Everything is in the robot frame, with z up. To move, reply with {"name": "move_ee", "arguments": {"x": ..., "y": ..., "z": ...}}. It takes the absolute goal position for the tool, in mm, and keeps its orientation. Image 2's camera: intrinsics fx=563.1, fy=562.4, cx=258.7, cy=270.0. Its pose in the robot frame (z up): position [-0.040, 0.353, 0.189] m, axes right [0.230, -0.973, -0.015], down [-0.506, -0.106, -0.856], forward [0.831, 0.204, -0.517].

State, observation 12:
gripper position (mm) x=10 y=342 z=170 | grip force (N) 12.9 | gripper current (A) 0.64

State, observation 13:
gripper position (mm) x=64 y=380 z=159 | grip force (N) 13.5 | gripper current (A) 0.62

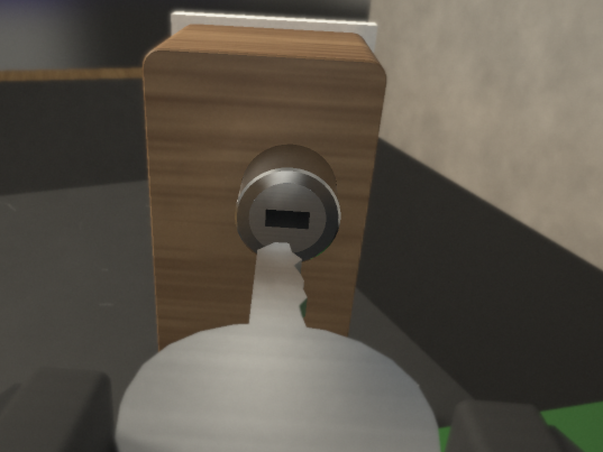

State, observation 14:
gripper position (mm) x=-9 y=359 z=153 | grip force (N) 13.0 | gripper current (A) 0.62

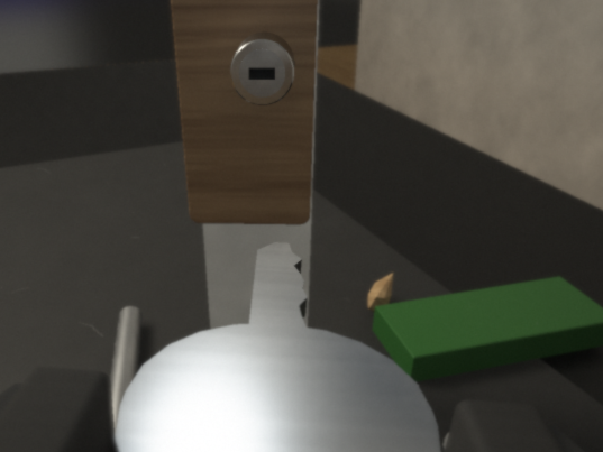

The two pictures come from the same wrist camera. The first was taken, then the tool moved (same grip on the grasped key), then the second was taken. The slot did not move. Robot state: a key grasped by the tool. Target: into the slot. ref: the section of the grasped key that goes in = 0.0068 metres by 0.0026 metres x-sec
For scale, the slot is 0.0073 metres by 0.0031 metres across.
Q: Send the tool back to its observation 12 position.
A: {"name": "move_ee", "arguments": {"x": 10, "y": 342, "z": 170}}

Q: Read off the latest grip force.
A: 13.0 N
